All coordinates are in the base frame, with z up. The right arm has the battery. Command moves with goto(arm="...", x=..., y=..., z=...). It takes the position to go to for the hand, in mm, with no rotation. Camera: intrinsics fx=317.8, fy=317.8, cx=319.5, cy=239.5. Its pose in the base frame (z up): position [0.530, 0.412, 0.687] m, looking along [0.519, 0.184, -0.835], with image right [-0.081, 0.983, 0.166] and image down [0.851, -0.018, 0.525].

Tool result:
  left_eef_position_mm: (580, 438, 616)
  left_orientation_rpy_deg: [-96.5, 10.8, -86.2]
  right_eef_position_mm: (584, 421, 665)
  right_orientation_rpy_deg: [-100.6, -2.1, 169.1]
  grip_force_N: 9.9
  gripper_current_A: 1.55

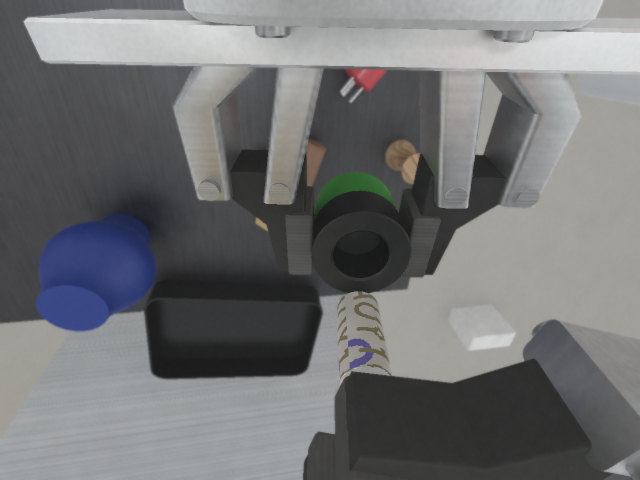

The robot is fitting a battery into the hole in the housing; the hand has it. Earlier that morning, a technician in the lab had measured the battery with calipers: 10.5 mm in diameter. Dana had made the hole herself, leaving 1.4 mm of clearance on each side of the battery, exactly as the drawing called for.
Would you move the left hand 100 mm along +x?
goto(arm="left", x=680, y=438, z=616)
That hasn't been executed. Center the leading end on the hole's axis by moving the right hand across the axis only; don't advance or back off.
goto(arm="right", x=570, y=420, z=665)
